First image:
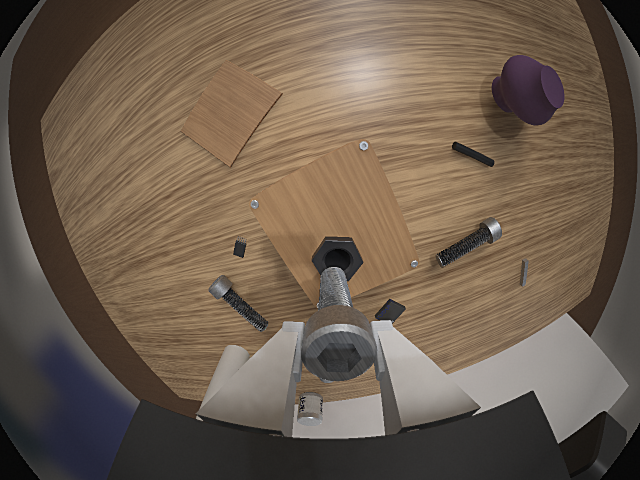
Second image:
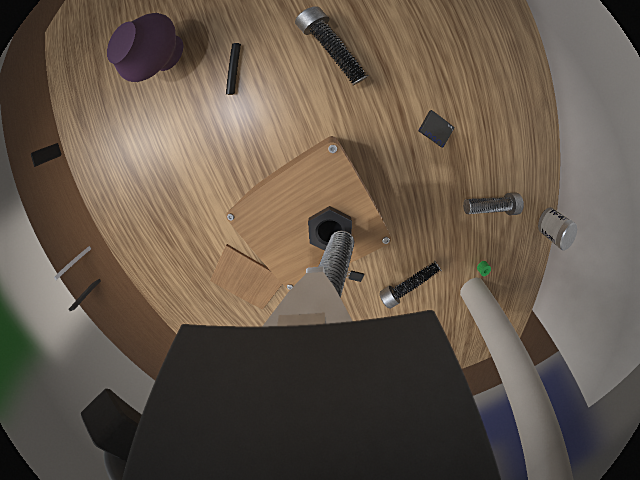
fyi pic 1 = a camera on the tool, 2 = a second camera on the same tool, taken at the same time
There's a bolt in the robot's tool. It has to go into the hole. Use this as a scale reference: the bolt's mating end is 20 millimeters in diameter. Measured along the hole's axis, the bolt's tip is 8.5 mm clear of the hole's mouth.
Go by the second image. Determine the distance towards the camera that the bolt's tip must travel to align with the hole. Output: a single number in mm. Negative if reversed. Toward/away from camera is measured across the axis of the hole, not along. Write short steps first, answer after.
The second image: tip at [342, 241], hole at [330, 232]
The first image: tip at [333, 278], hole at [337, 262]
Let g be the gap along the axis, d the offset away from the second image's camera, and s the offset to the right in the second image
s ≈ 9.9 mm
In the second image it looks 6.5 mm out along the axis: 0.46 g + 0.88 d - 0.05 s = 6.5
In the first image it looks 12.3 mm out along the axis: 0.47 g - 0.1 d + 0.88 s = 12.3
Solving: g = 8.4 mm, d = 3.6 mm
Final answer: +3.6
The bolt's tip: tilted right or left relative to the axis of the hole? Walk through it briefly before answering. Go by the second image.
Tip at [342, 241]
30 mm back along its center line: [335, 262]
If it were straight, that would be at [344, 262]
The difference has a component of 8.9 px left
At about 1.44 px/mm, that's 8.9 / 1.44 = 6.2 mm
Its rear end leans asin(6.2 / 30) = 12° that way, so its tip points right
Final answer: right
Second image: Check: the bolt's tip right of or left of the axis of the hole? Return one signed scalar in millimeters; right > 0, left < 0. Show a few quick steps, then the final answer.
Tip at [342, 241], hole at [330, 232]
Gap along the axis ≈ 8.5 mm
Pushed straight in, it lands at [342, 236]
Its miss has a component of 11.9 px right
Scale that way ≈ 1.2 px/mm
Offset = 11.9 / 1.2 = 9.9 mm
Final answer: +9.9
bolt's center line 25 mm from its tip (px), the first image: [334, 291]
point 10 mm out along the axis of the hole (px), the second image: [330, 238]
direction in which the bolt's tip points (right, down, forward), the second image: [0.25, -0.49, 0.84]
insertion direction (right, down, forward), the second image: [0.04, -0.49, 0.87]
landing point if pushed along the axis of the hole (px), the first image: [332, 272]
